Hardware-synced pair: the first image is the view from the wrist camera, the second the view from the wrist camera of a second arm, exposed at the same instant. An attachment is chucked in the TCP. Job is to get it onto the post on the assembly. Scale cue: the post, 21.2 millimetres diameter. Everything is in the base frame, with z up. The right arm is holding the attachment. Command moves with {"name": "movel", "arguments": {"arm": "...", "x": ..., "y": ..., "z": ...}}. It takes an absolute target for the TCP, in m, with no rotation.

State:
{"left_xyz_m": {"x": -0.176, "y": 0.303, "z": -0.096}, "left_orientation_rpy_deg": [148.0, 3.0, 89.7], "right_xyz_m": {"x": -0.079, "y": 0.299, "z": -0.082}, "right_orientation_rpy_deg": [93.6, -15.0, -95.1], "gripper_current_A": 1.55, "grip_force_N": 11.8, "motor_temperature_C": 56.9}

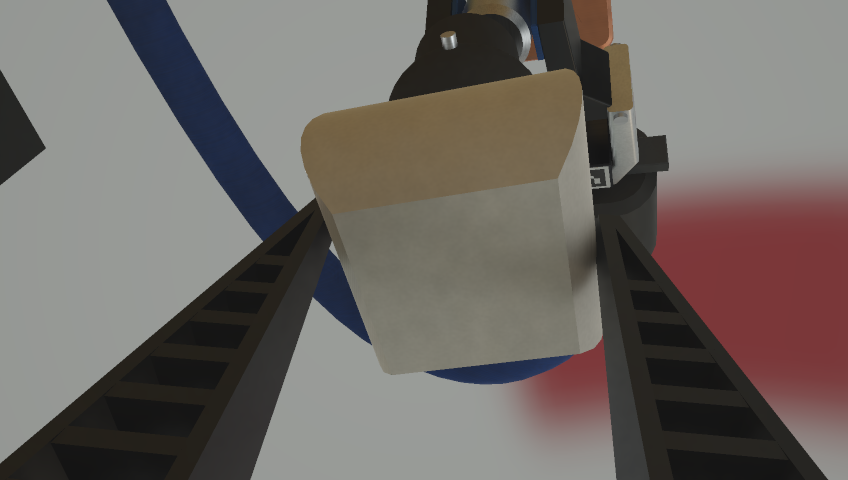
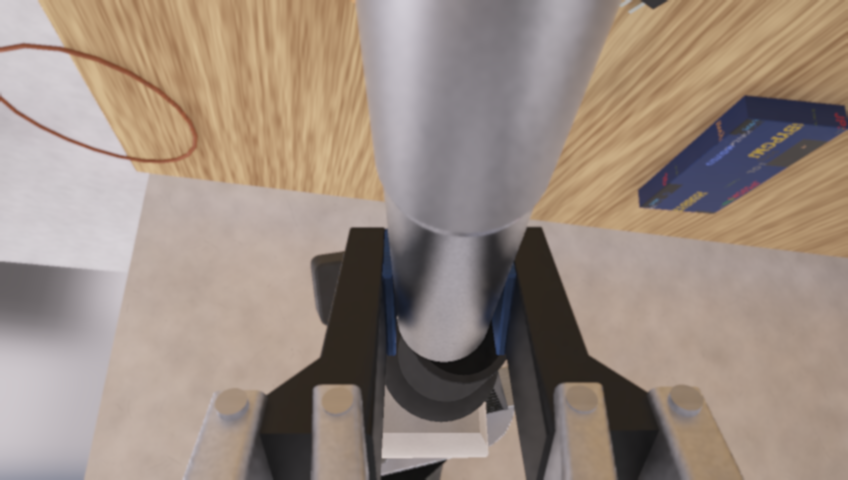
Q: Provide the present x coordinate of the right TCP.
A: -0.079

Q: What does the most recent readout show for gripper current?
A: 1.55 A
